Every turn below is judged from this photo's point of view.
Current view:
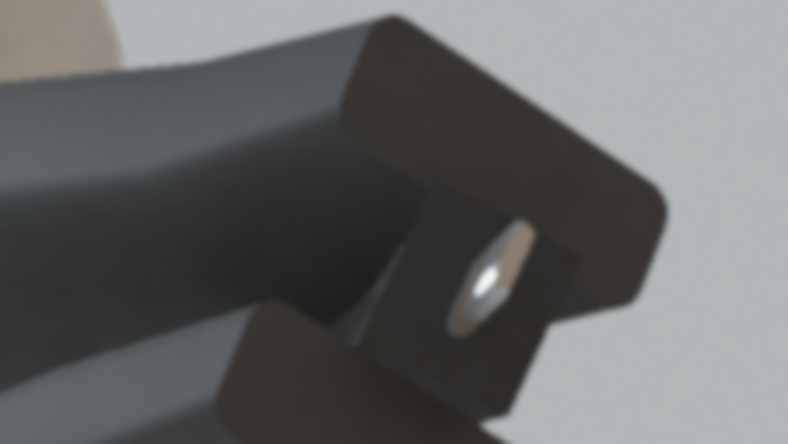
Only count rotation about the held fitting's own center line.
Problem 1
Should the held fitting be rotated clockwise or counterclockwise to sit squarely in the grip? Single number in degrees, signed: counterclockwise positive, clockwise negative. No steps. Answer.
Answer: +3

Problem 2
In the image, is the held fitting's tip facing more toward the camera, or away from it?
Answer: Toward
